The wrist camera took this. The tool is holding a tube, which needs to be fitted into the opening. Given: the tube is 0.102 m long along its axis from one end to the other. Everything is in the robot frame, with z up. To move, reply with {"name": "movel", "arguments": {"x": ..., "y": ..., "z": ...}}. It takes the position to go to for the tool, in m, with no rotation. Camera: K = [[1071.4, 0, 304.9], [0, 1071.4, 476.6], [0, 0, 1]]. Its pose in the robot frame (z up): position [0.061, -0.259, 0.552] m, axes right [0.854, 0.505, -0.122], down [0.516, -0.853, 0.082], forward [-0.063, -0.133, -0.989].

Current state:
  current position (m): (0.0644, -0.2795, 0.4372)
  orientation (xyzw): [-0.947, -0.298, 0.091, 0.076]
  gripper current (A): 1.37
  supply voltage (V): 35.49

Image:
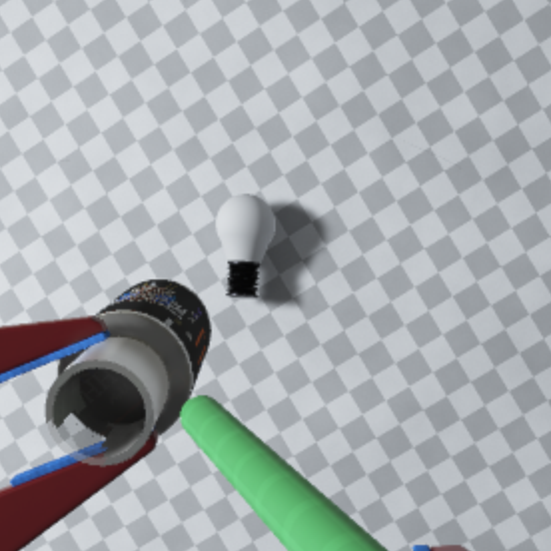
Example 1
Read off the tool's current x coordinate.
0.0644 m

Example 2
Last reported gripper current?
1.37 A

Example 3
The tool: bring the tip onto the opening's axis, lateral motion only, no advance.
{"name": "movel", "arguments": {"x": 0.0475, "y": -0.2910, "z": 0.4401}}
